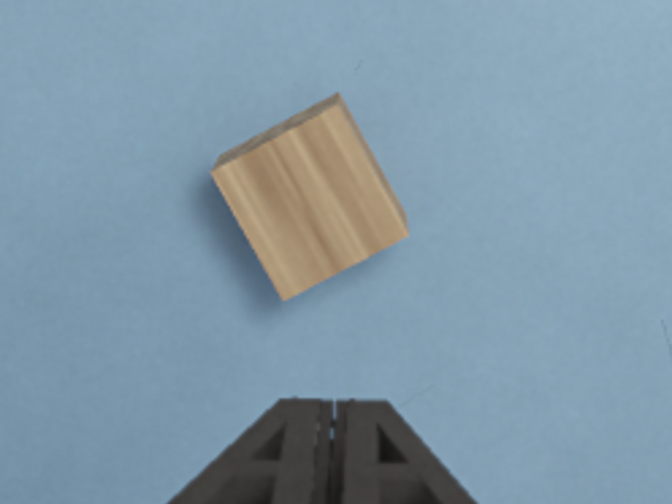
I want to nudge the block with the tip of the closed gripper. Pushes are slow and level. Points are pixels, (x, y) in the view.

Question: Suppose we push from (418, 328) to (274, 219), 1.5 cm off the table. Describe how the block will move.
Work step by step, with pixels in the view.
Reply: In the view, it goes mostly left.
The center of mass is at (311, 194). Projected to the push's height, it's at (310, 199).
The push's line passes below the center of mass.
Pushing left, below the center of mass, turns it clockwise.
Answer: It slides, and turns clockwise by about 30° (seen from above).
